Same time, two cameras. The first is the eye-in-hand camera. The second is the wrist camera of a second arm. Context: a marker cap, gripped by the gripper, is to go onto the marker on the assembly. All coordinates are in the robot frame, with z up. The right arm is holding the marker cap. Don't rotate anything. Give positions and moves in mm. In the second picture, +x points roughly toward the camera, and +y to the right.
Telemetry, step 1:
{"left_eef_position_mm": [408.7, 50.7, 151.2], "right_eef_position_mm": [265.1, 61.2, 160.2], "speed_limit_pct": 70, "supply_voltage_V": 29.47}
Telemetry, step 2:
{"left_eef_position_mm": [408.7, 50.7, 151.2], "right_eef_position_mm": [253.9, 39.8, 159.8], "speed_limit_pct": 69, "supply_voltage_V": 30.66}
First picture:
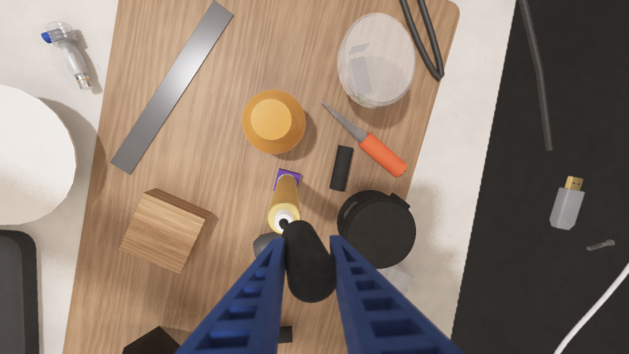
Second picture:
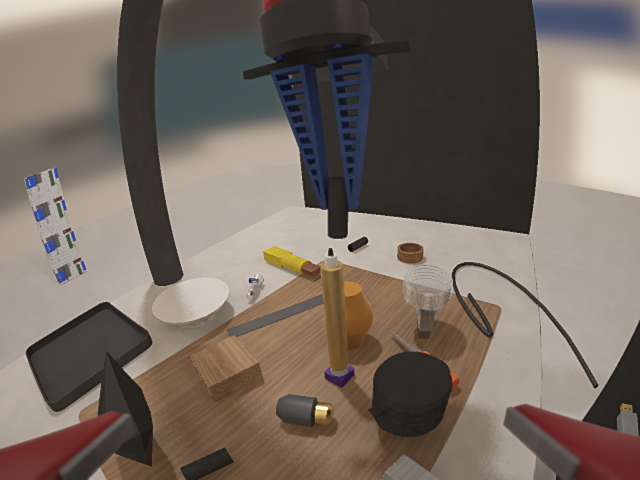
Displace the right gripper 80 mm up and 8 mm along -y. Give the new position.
[253.9, 31.8, 239.8]
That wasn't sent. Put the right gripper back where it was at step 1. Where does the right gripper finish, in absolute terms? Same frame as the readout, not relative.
[265.1, 61.2, 160.2]
